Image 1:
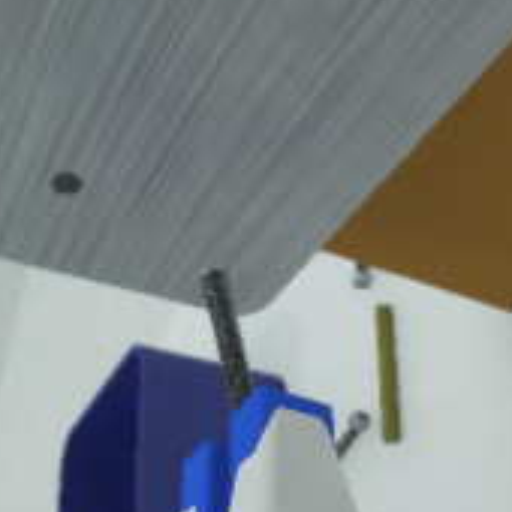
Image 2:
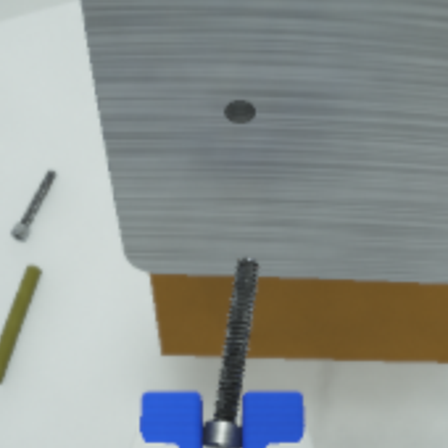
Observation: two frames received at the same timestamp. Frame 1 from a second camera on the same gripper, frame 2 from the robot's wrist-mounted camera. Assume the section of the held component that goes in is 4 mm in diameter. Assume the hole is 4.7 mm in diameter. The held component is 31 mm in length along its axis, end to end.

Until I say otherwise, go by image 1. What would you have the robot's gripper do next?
Tilt the held component's rear end 12° left and 12° to the near side, pivoting on its tip. Shift the held component 22 mm left and 6 mm to the near side. Then push it straight in.
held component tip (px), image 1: (213, 273)
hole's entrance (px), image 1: (66, 184)
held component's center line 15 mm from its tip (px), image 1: (236, 371)
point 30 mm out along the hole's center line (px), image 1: (46, 362)
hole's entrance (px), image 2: (239, 112)
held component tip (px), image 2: (248, 261)
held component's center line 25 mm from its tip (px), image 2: (226, 412)
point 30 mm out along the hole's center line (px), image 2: (235, 275)
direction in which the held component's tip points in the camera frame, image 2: [0.15, -0.95, 0.27]
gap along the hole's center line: 11 mm
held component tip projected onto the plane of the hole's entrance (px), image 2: (249, 210)
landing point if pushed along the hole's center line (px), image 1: (212, 215)
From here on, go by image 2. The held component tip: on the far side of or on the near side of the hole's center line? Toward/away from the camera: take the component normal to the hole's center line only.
far side
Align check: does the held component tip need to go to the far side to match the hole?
no
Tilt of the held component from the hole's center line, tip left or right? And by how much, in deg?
right, 7°
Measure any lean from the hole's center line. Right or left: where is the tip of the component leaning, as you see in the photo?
right
